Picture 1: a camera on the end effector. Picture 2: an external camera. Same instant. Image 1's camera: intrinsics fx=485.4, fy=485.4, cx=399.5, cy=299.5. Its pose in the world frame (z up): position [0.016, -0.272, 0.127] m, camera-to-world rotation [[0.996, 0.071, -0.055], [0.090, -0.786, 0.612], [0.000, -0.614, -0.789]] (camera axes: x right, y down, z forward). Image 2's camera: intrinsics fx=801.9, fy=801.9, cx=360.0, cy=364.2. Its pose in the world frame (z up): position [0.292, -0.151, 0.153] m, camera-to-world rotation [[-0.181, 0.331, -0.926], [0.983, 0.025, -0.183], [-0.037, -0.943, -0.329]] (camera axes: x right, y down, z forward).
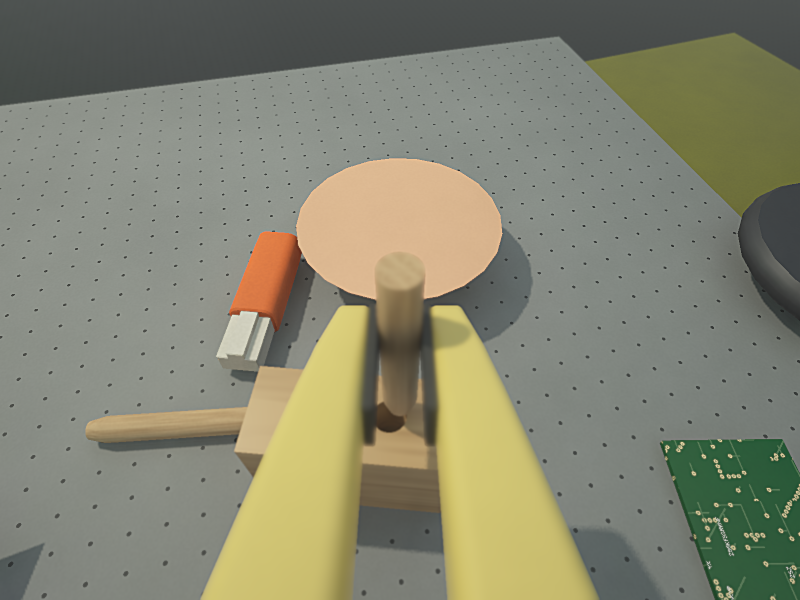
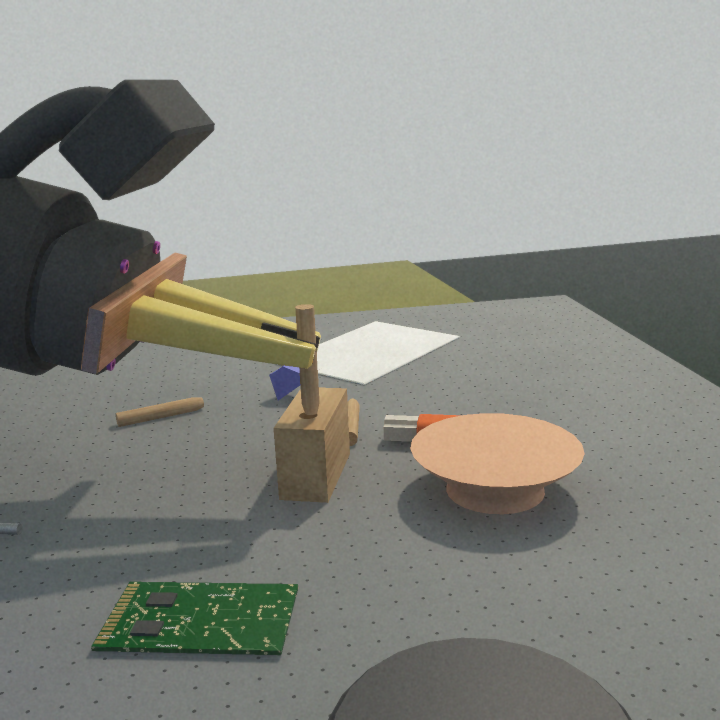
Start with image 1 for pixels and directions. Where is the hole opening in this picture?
(389, 416)

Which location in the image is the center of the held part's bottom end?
(400, 404)

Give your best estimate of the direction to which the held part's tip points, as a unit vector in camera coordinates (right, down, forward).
[0.00, 0.61, 0.79]

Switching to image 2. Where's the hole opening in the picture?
(308, 415)

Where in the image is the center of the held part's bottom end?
(311, 412)

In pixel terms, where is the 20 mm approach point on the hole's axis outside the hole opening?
(305, 367)

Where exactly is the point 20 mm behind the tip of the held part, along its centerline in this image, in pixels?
(308, 364)

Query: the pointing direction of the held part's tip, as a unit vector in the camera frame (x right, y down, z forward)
[0.04, 0.94, 0.33]

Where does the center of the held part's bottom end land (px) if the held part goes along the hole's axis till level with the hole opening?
(311, 417)

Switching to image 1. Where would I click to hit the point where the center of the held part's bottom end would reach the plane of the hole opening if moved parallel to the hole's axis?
(400, 409)

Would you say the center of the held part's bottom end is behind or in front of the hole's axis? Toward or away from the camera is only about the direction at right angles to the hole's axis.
Behind

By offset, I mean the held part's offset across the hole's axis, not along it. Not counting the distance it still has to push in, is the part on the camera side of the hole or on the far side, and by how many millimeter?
On the far side, 1.5 mm.

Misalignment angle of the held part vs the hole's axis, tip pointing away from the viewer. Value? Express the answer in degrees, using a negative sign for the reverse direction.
0
